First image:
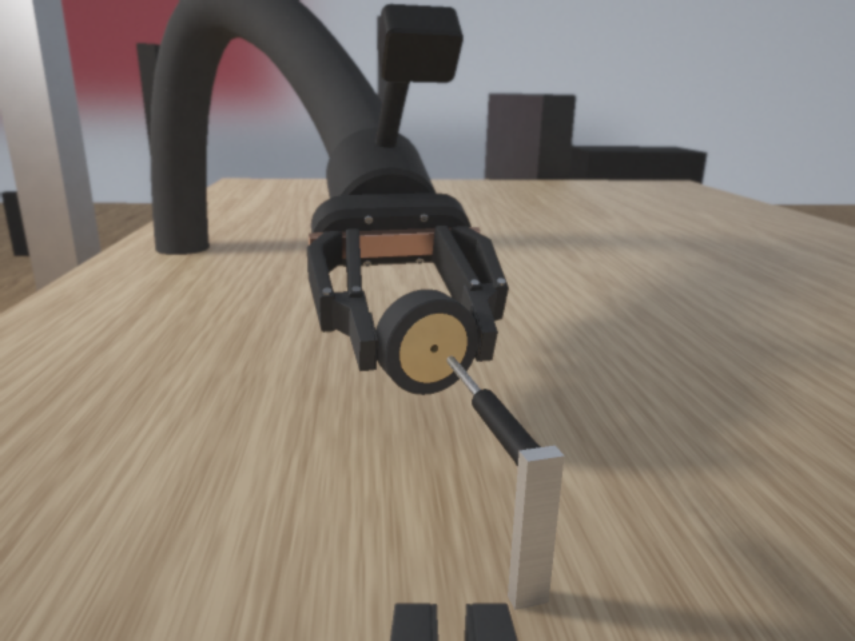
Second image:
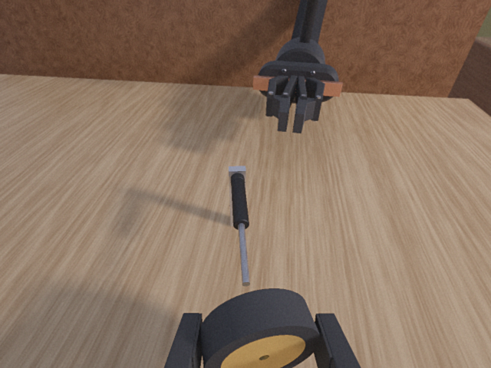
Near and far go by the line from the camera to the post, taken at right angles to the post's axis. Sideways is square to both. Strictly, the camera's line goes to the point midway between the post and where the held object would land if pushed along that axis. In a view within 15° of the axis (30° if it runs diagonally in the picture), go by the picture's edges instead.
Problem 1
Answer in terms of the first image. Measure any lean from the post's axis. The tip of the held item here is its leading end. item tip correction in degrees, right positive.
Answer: -6
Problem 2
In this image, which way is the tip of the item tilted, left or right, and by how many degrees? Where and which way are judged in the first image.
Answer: Right, 6 degrees
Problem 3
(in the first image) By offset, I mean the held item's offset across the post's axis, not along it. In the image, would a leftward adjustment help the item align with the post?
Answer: No
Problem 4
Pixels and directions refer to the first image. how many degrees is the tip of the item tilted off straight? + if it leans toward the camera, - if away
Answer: -7°
